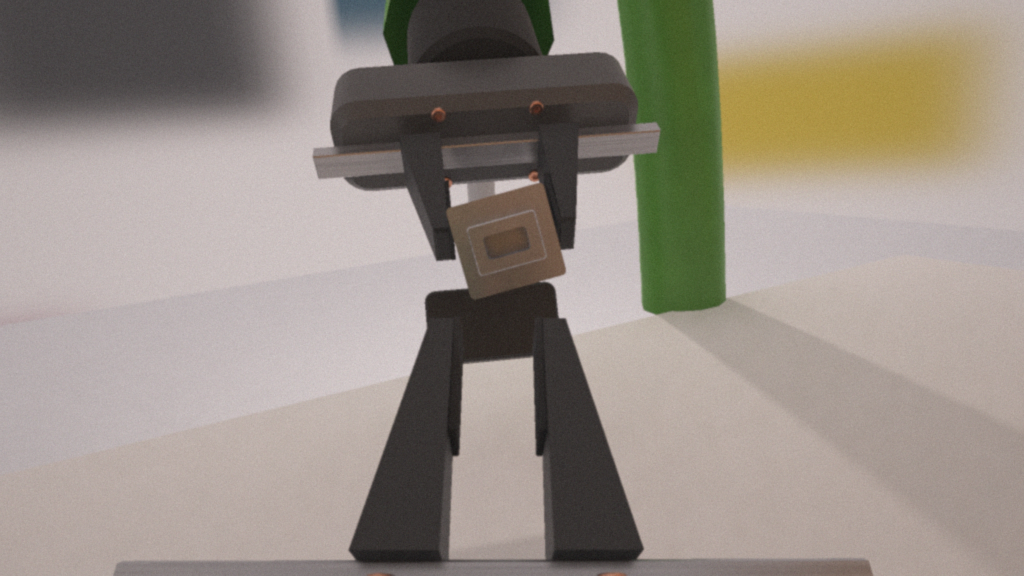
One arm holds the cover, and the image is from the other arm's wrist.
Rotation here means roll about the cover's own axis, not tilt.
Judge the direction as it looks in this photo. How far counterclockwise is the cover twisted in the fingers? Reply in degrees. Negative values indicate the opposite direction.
+10.7
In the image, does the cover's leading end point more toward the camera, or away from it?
Toward
